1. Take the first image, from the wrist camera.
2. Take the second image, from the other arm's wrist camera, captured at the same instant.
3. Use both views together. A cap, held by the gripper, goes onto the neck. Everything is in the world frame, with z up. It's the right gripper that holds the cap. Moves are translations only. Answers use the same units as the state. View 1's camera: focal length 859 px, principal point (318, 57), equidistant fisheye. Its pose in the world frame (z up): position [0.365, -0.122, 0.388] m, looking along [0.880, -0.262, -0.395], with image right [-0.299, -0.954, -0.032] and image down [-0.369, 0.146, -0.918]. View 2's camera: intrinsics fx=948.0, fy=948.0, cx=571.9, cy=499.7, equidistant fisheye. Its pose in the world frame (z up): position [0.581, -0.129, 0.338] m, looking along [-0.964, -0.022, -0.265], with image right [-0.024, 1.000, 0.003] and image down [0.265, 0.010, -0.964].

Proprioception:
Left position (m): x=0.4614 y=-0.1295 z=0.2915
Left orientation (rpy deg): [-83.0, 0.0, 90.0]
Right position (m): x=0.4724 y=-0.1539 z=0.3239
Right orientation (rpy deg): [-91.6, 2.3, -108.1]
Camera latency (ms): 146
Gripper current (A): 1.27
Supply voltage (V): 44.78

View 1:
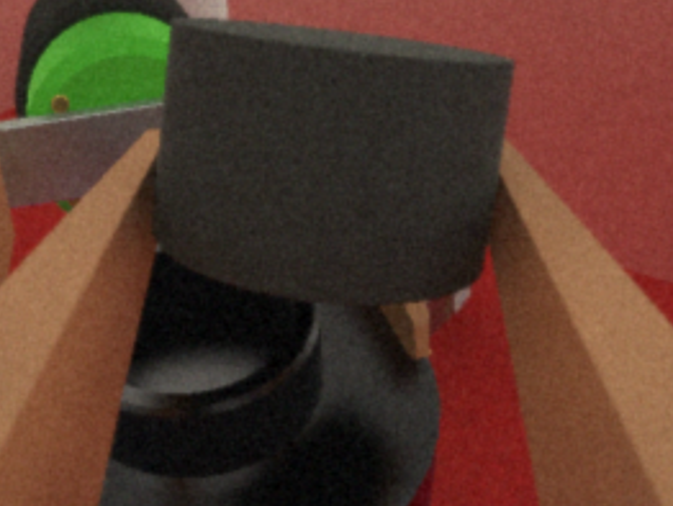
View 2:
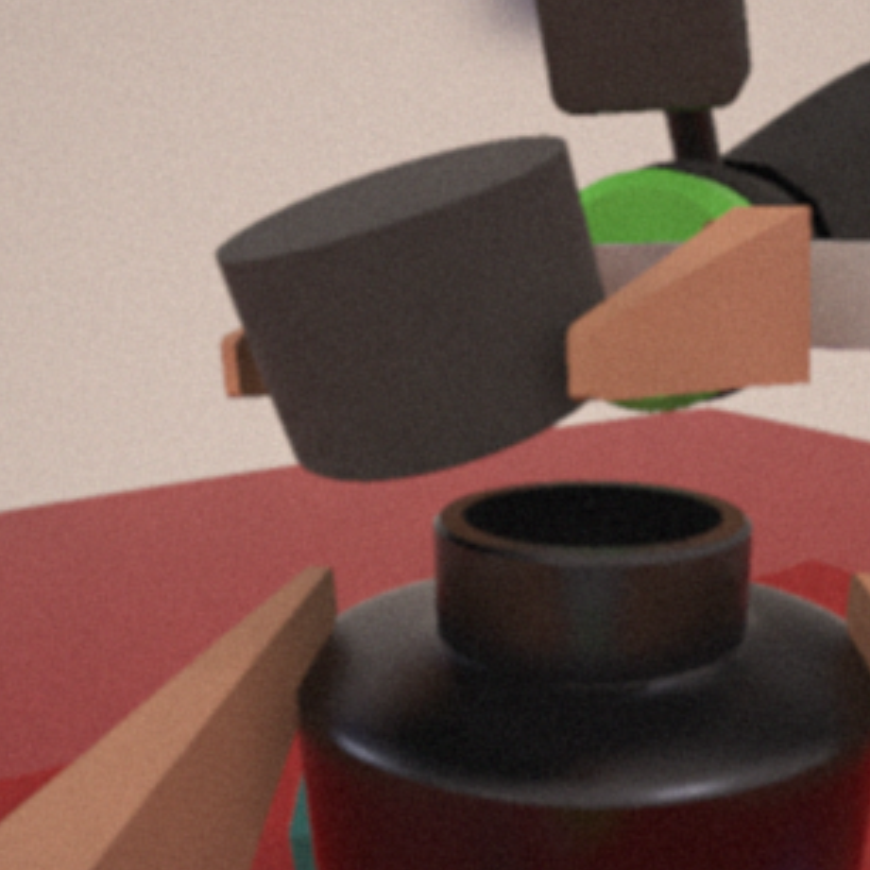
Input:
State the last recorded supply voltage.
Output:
44.78 V
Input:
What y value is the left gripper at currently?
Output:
-0.1295
